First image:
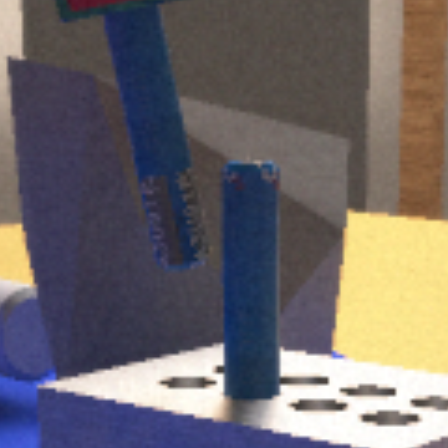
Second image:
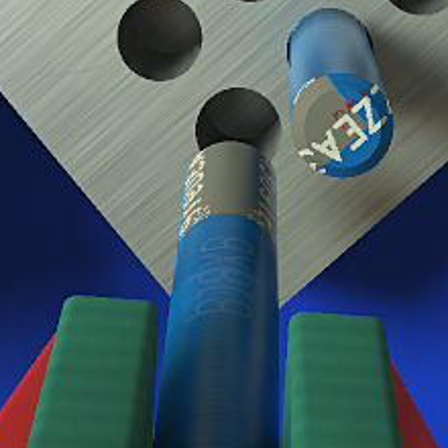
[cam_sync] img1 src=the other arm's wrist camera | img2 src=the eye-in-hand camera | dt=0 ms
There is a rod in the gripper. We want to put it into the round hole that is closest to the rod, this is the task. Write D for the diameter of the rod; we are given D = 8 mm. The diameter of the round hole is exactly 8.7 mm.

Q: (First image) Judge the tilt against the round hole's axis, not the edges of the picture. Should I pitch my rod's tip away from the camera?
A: No.
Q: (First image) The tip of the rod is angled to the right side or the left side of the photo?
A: It is angled to the right side.
